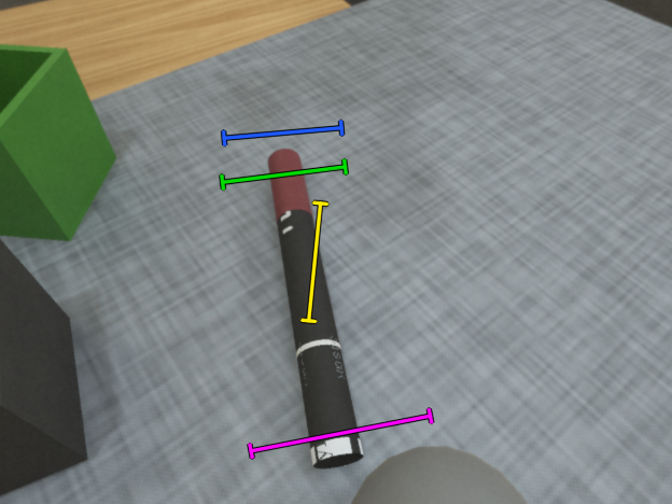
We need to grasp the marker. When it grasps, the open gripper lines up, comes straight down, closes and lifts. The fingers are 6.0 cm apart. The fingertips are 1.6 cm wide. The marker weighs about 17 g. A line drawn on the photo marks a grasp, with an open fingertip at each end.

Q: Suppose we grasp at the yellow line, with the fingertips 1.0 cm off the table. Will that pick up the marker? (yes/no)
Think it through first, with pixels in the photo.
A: Open fingertips: (308, 320) and (320, 203)
Way in: a finger hits the marker at (315, 323).
Answer: no
